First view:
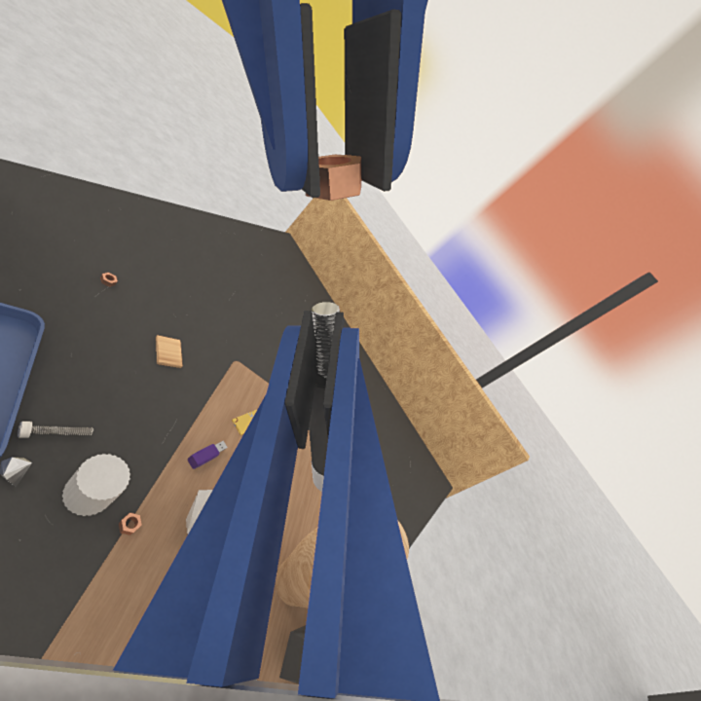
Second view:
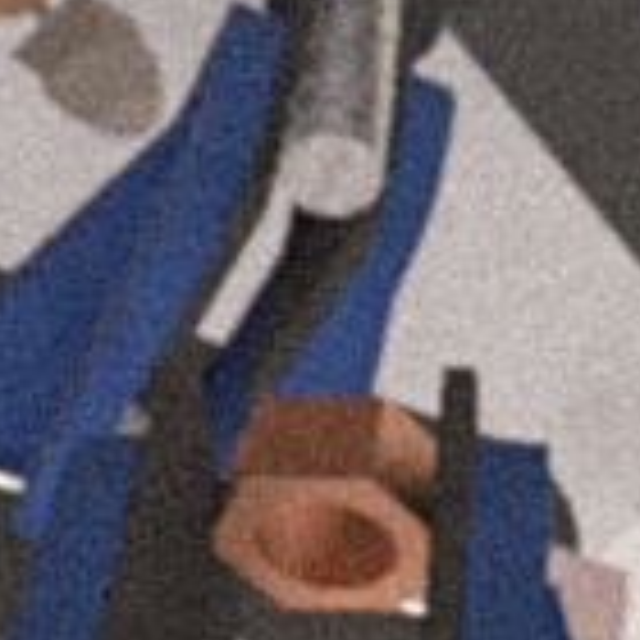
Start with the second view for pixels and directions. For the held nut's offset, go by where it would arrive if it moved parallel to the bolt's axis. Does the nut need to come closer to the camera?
No.
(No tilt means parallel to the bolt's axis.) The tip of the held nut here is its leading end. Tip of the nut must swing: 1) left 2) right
1
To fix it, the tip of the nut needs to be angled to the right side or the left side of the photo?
It needs to be angled to the left side.
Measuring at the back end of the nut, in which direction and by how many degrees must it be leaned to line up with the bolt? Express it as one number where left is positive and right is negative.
-3°
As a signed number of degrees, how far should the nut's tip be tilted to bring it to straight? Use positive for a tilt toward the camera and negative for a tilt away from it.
-3°
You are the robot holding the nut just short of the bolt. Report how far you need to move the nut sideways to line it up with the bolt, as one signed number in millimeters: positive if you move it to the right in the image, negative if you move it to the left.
-3.6 mm
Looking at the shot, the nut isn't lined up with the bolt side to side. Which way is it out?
Right
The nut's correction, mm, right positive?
-3.6 mm
